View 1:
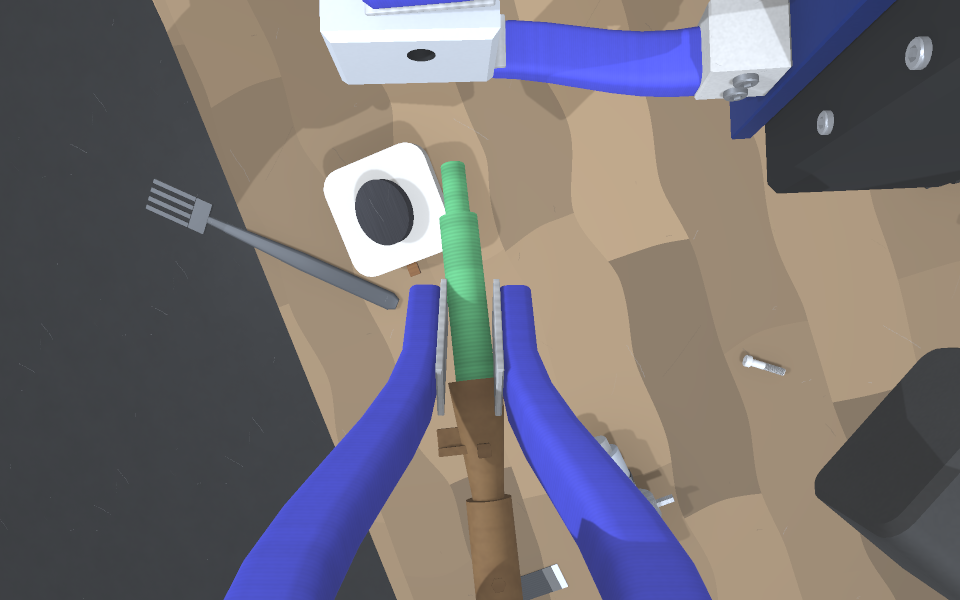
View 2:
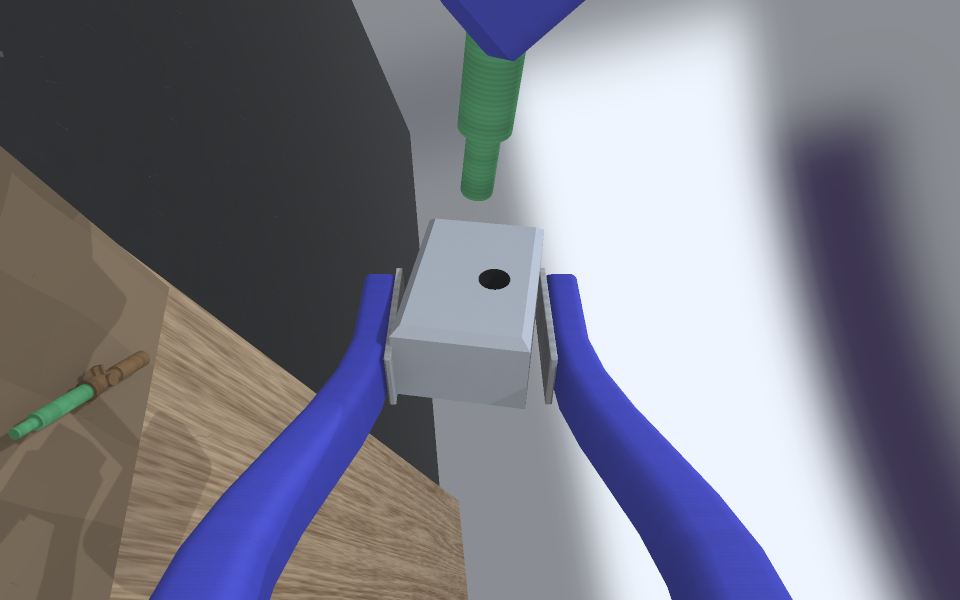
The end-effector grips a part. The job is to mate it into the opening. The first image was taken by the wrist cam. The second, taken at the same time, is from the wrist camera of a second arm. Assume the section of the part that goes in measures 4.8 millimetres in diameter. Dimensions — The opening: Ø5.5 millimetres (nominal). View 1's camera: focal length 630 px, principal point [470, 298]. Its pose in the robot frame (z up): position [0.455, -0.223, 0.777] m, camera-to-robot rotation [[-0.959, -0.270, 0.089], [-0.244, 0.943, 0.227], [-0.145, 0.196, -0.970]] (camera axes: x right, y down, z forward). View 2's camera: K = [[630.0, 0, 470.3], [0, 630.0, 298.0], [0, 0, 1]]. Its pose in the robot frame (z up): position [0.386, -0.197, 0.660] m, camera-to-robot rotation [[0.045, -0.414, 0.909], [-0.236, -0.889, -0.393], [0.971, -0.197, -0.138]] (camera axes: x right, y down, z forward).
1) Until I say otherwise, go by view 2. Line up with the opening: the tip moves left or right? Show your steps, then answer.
Tip at [476, 191], opening at [494, 279]
Gap along the axis ≈ 21.2 mm
Pushed straight in, it lands at [476, 298]
Its miss has a component of 17.9 px left
Scale that way ≈ 5.81 px/mm
Offset = 17.9 / 5.81 = 3.1 mm
Answer: right
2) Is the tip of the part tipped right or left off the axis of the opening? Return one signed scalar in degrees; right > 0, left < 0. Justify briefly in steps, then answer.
Tip at [476, 191]
10 mm back along its center line: [484, 132]
If it were straight, that would be at [476, 128]
The difference has a component of 7.7 px right
At about 7.38 px/mm, that's 7.7 / 7.38 = 1.0 mm
Its rear end leans asin(1.0 / 10) = 6° that way, so its tip points left
Answer: -6
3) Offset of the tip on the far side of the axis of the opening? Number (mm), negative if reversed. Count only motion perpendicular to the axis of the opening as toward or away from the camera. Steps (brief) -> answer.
View 2: tip at [476, 191], opening at [494, 279]
View 1: tip at [452, 165], opening at [421, 55]
Let g be the gap along the axis, d the offset away from view 2's camera, and s the offset to the right in view 2
s ≈ -3.1 mm
In view 2 it looks 12.8 mm out along the axis: 0.76 g + 0.65 d + 0.01 s = 12.8
In view 1 it looks 5.5 mm across the axis (right is positive): -0.99 d - 0.16 s = 5.5
Solving: g = 21.2 mm, d = -5.1 mm
Answer: -5.1
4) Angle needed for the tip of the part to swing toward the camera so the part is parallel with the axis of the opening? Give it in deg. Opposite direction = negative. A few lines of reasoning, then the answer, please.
Tip at [476, 191]
10 mm back along its center line: [484, 132]
If it were straight, that would be at [476, 128]
The difference has a component of 2.9 px toward the camera
At about 3.52 px/mm, that's 2.9 / 3.52 = 0.8 mm
Its rear end leans asin(0.8 / 10) = 5° that way, so its tip points away from the camera
Answer: +5
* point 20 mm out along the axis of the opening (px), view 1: [424, 156]
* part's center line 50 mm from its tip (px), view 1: [480, 421]
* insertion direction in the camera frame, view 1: [-0.03, -1.00, 0.05]
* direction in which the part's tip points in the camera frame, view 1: [-0.11, -0.98, 0.16]
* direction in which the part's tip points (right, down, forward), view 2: [-0.10, 0.67, 0.73]
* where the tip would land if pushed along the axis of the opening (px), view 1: [449, 60]
